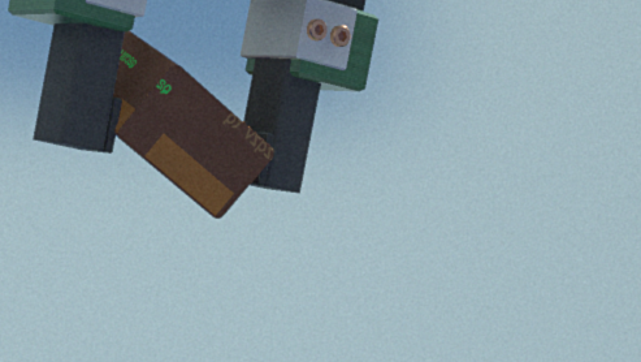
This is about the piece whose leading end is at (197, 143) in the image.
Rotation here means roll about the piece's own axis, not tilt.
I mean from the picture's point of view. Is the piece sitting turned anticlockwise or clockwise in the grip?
clockwise

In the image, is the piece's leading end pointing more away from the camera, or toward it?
toward
